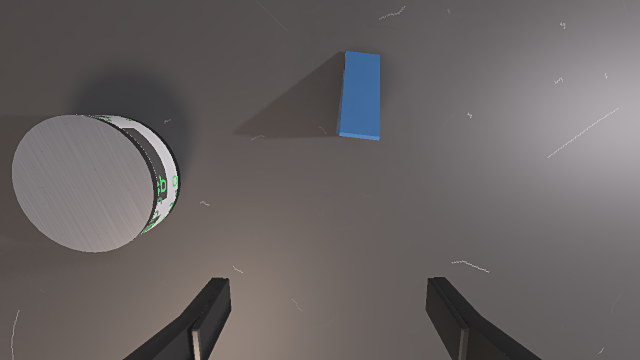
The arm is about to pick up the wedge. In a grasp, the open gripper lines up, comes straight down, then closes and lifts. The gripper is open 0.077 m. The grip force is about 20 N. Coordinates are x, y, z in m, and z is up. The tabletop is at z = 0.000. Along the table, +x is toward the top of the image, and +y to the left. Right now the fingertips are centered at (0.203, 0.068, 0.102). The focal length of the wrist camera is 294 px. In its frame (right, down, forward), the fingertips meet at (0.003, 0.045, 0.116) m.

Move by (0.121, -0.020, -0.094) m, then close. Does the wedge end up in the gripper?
No

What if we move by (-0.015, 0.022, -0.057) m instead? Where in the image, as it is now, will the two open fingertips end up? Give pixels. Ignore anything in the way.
(223, 260) and (353, 259)

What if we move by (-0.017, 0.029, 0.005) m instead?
(156, 339) and (353, 339)

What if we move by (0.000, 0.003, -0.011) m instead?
(231, 278) and (409, 278)
